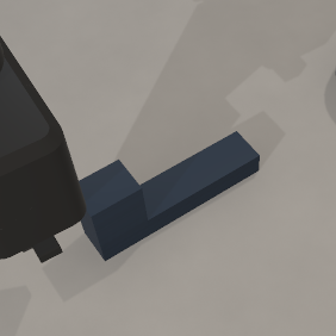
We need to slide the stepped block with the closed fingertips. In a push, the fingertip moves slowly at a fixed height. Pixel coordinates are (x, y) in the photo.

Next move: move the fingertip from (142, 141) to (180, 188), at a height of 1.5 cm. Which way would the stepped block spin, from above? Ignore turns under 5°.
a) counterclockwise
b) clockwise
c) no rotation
b

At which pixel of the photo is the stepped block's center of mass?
(151, 197)

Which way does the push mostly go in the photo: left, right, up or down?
down
